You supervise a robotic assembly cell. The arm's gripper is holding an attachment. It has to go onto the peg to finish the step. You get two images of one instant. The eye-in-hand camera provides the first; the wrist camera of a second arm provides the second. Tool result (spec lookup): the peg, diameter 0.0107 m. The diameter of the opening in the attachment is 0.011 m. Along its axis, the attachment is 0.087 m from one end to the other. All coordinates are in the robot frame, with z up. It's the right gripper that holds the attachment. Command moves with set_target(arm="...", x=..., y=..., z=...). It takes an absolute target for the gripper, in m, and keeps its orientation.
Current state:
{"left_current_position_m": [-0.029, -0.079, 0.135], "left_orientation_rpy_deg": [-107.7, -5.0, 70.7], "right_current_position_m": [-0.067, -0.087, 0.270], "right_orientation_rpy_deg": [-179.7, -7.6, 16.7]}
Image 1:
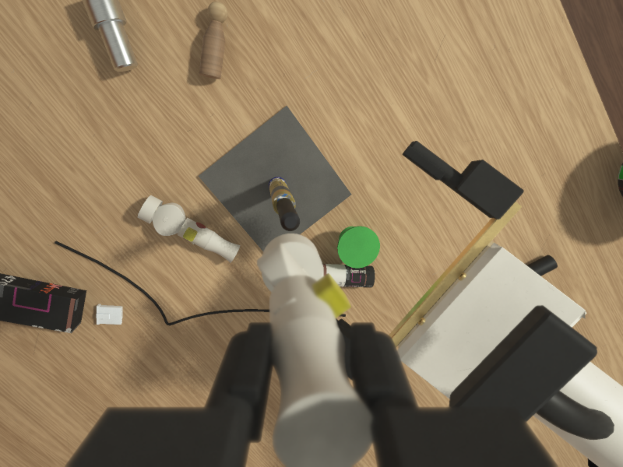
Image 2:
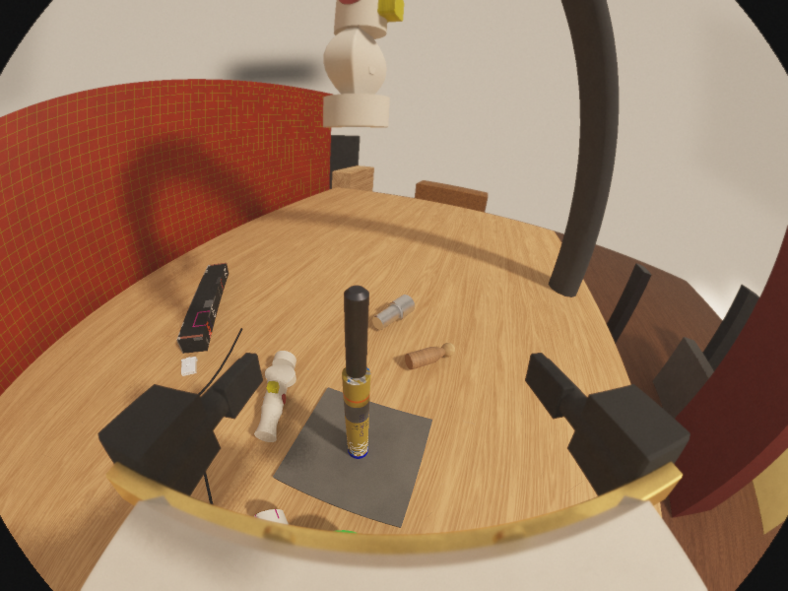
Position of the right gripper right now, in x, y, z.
[-0.067, -0.087, 0.270]
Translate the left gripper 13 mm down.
set_target(arm="left", x=-0.029, y=-0.079, z=0.122)
